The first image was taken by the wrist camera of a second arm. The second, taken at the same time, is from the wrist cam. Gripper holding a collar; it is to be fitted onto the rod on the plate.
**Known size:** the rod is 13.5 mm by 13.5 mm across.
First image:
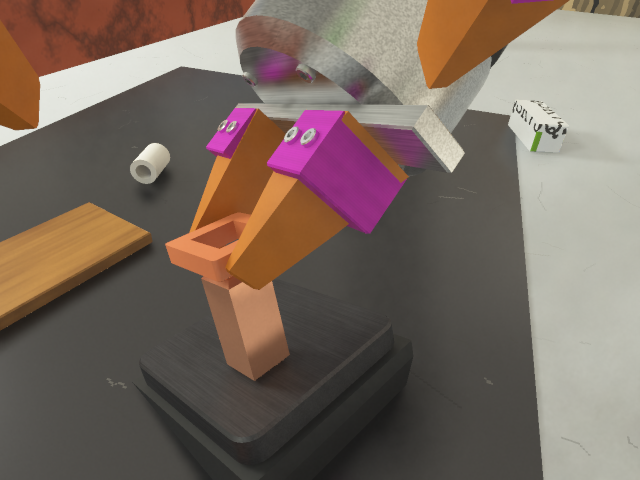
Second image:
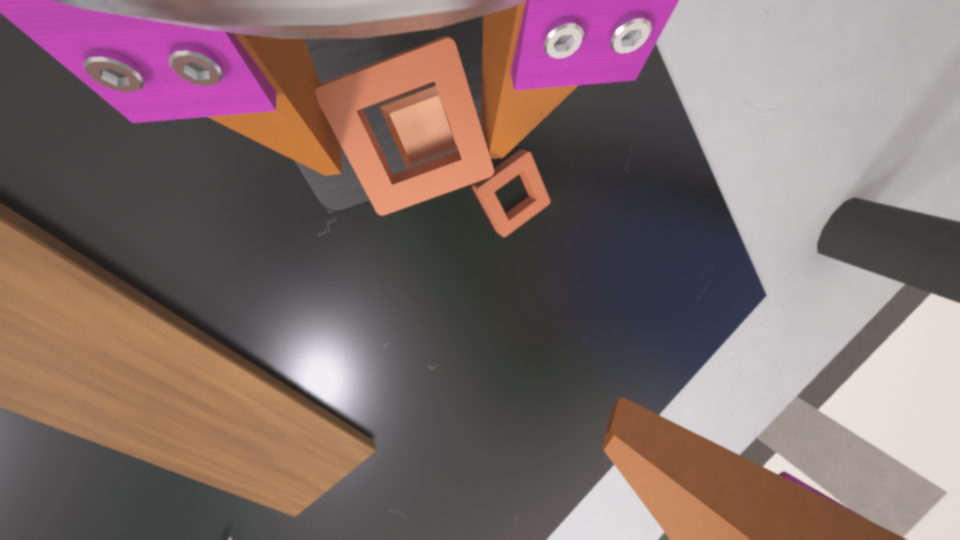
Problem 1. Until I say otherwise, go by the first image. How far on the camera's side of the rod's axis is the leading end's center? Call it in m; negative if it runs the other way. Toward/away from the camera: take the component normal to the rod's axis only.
-0.003
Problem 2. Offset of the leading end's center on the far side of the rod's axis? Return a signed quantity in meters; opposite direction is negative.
0.003
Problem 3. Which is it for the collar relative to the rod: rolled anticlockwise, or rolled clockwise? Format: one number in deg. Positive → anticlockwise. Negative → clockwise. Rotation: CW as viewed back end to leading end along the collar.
0
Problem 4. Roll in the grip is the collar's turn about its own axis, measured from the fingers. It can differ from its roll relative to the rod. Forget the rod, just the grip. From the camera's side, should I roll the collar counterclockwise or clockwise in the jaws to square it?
clockwise
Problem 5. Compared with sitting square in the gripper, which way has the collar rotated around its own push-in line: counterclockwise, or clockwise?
It has rotated counterclockwise, by 14 degrees.
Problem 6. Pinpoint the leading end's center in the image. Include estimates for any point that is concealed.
(232, 253)
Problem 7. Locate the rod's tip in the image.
(233, 268)
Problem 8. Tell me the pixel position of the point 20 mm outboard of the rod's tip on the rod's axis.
(214, 199)
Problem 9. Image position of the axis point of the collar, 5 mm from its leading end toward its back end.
(227, 236)
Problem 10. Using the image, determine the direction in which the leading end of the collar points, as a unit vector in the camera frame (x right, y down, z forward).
[0.17, 0.91, 0.36]
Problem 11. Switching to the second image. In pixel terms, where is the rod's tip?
(423, 130)
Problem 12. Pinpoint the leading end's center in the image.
(412, 128)
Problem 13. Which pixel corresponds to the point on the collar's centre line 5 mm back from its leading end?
(411, 135)
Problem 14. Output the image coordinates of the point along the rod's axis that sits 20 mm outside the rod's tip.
(426, 161)
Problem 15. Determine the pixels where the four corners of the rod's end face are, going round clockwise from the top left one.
(389, 113), (438, 95), (456, 145), (410, 162)
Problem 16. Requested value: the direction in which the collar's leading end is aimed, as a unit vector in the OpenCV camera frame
[-0.14, -0.56, 0.82]
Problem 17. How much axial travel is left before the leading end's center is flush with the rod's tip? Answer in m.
0.003 m
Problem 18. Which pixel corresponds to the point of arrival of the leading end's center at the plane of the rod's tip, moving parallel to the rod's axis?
(412, 124)
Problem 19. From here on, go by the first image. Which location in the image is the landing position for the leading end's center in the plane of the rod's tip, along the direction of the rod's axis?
(235, 263)
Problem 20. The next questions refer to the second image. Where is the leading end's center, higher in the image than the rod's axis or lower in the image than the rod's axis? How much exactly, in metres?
Higher, 0.001 m
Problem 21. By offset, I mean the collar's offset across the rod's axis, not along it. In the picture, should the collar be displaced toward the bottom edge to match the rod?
Yes
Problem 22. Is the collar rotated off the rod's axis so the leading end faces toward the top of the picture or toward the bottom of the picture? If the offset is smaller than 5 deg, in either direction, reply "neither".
neither
